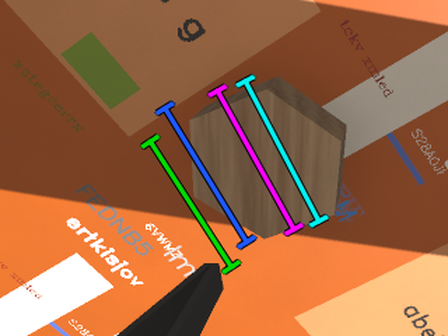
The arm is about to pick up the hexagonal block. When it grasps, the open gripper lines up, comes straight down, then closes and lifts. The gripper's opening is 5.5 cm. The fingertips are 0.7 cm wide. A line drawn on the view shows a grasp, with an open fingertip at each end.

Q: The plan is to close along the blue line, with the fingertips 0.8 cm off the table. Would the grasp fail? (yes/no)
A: yes
